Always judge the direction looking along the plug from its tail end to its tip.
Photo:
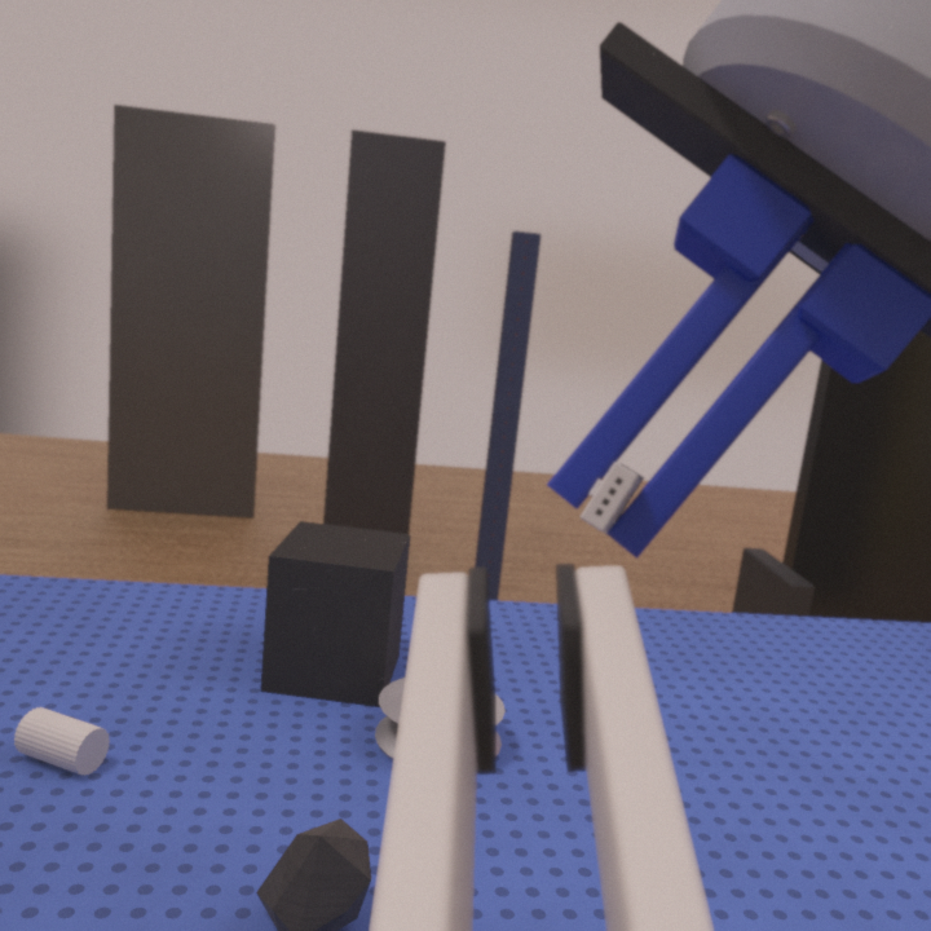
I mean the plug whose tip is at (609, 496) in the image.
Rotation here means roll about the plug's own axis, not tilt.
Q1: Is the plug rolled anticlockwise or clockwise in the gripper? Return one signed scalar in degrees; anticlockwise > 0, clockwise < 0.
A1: -7
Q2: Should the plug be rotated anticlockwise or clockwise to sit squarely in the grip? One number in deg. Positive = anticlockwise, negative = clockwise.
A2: 7
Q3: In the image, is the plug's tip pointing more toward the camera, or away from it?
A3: toward
